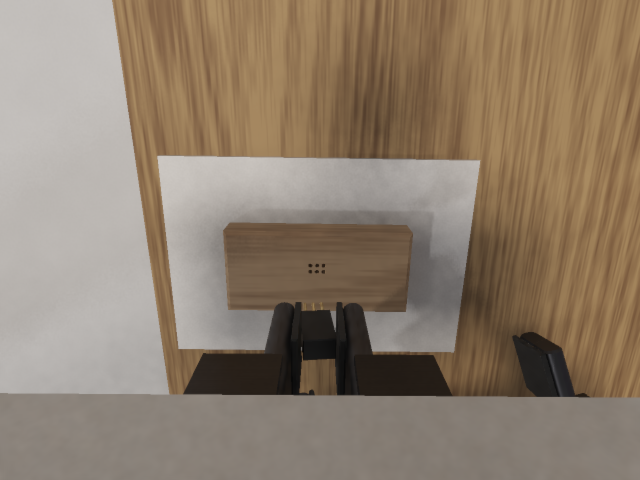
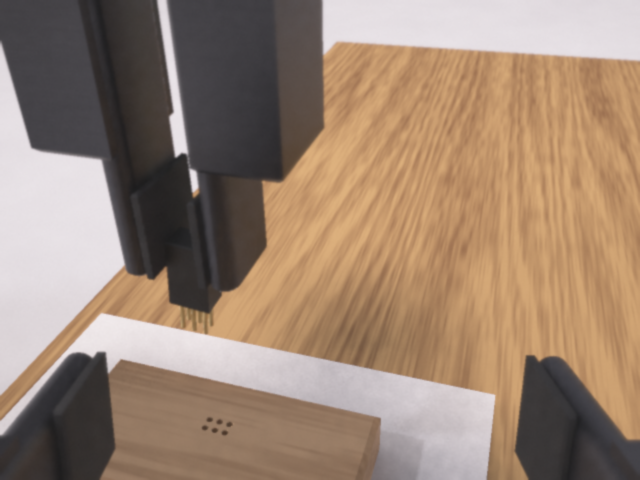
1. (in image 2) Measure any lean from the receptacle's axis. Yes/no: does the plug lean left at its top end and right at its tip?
no
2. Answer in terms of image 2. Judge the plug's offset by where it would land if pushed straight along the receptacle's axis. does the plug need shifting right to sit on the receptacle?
yes
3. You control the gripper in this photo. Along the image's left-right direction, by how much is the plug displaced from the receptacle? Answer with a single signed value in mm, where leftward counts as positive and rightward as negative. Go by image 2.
+0.8 mm
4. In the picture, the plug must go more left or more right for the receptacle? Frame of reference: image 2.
More right
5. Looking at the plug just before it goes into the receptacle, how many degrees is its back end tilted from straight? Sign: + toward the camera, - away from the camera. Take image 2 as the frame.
+3°
